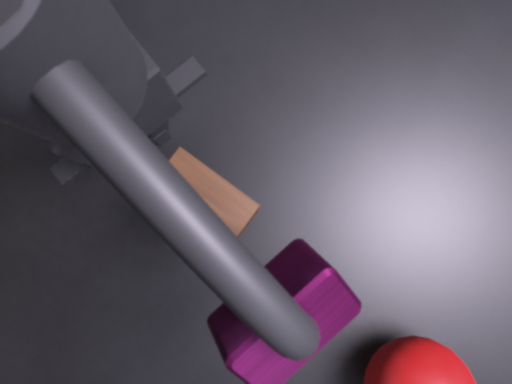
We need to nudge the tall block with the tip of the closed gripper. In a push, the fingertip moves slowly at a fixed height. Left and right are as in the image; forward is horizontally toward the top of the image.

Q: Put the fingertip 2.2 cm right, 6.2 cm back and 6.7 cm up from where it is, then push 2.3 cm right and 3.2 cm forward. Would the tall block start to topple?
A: Yes

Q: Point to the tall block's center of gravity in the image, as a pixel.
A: (217, 200)
